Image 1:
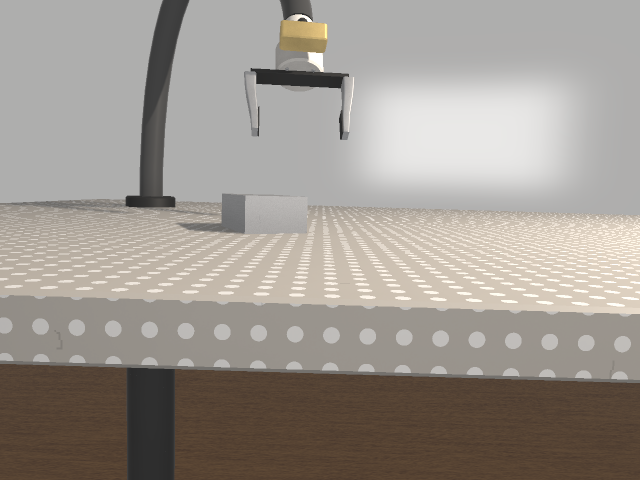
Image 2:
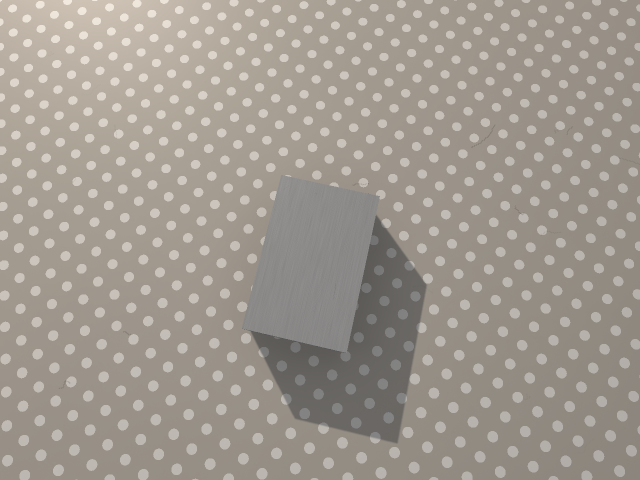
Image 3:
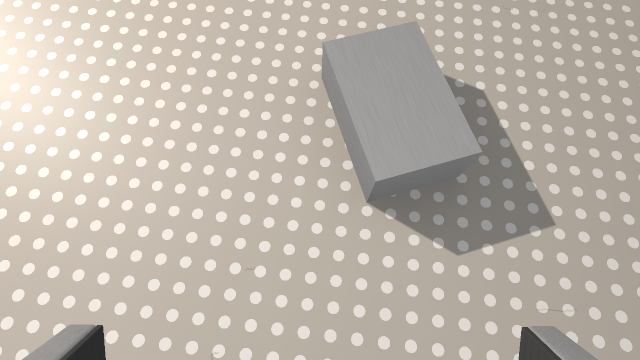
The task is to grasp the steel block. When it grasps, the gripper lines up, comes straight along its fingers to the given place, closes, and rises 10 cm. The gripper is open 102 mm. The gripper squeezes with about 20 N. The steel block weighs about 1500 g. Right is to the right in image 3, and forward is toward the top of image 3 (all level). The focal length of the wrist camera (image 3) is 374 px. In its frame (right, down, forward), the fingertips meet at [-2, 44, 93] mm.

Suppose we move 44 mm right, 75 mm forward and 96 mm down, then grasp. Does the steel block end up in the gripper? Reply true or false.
false
